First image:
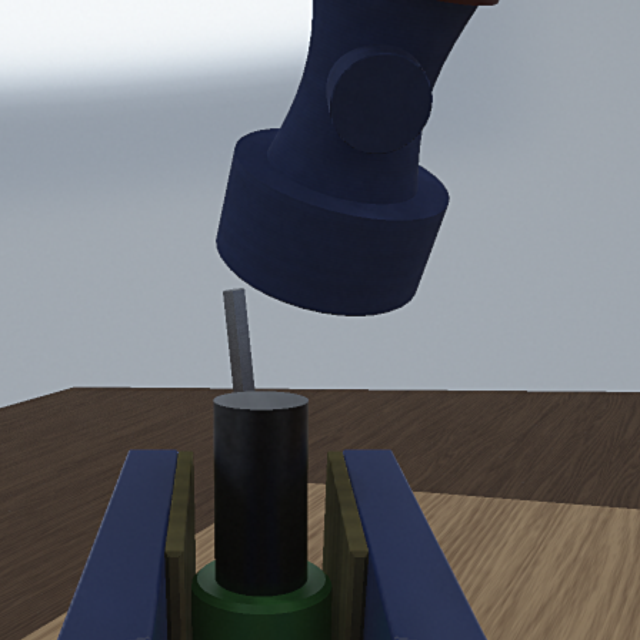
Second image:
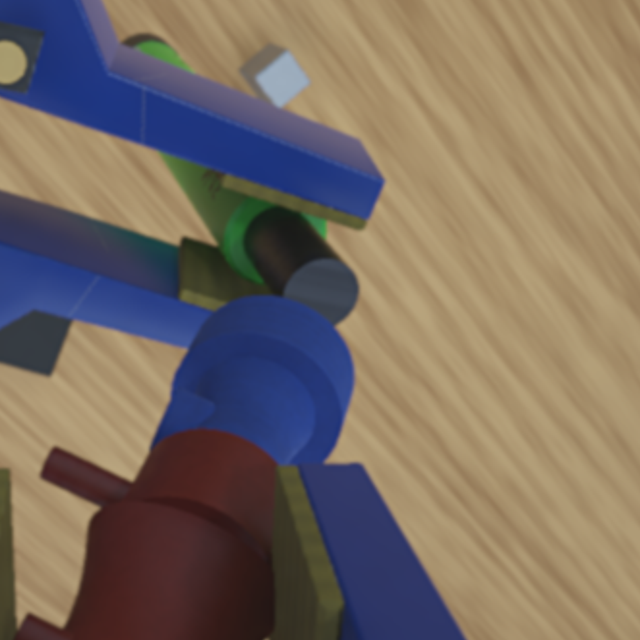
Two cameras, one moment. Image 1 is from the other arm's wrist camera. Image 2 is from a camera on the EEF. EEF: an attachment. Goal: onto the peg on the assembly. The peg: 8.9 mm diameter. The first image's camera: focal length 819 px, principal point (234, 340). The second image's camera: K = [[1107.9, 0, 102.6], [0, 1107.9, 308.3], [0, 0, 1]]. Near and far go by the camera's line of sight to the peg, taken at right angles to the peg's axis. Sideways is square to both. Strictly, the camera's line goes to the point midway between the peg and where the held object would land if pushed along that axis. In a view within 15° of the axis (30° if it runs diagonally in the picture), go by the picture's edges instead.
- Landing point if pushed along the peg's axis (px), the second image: (239, 312)
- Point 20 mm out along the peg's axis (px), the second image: (388, 381)
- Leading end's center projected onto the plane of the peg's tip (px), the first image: (315, 419)
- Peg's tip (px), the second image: (321, 295)
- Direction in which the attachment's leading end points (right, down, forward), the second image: [0.34, -0.45, 0.82]
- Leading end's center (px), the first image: (316, 262)
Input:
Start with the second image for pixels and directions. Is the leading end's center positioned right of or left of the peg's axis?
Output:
Left
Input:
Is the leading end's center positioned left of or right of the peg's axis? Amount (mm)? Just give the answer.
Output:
8.6 mm left
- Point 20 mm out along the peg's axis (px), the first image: (260, 183)
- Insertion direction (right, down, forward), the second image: [-0.15, -0.42, 0.89]
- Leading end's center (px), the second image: (272, 367)
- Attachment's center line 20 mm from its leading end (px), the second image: (222, 482)
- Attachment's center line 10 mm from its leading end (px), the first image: (349, 146)
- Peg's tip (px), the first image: (260, 399)
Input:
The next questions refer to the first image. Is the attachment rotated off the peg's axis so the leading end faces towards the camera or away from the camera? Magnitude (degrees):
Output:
26 degrees away
